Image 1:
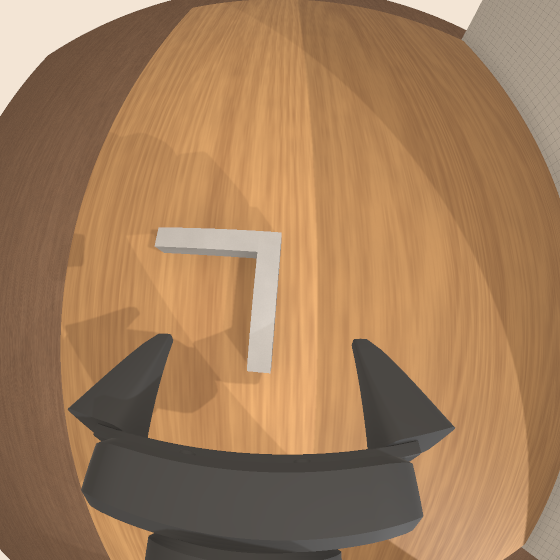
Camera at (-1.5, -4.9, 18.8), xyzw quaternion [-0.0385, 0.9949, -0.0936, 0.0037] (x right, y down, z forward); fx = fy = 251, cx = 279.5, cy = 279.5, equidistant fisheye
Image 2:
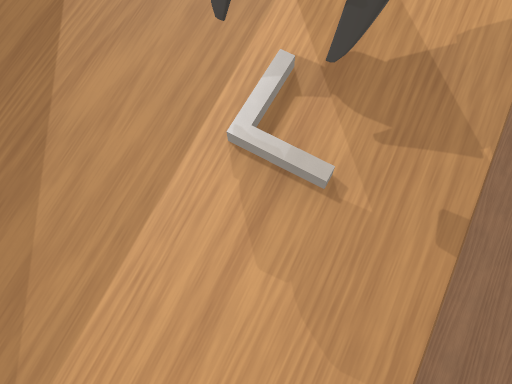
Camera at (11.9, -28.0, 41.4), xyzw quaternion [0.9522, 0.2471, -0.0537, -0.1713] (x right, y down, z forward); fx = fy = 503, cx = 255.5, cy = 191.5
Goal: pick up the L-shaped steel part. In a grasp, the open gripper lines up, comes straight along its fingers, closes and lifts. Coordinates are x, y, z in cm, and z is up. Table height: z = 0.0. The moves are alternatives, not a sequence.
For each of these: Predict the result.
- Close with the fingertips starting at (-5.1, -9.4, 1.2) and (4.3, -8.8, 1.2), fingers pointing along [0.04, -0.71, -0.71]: It's held firmly, and lifts cleanly.
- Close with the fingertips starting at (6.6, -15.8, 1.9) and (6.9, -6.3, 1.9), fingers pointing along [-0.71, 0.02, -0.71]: It slips out as the fingers close.
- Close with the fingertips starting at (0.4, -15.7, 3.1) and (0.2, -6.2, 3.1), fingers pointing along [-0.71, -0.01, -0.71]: The fingers miss it, and close on air.
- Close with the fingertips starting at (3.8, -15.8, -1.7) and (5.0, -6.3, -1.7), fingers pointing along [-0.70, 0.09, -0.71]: A finger hits the table on the way in.
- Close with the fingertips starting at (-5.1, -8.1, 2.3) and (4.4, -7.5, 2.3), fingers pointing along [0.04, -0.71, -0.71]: The fingers miss it, and close on air.
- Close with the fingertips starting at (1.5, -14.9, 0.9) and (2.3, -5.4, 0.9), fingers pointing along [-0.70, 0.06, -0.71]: It's held firmly, and lifts cleanly.
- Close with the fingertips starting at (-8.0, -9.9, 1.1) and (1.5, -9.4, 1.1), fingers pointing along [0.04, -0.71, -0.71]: It's held firmly, and lifts cleanly.
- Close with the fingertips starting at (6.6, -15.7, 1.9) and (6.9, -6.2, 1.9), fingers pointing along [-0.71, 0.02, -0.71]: It slips out as the fingers close.
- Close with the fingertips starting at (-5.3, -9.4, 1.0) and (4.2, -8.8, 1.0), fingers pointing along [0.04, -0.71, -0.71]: It's held firmly, and lifts cleanly.
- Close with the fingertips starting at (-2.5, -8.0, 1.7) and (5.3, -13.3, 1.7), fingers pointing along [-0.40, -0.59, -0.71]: It slips out of the fingers as they lift.
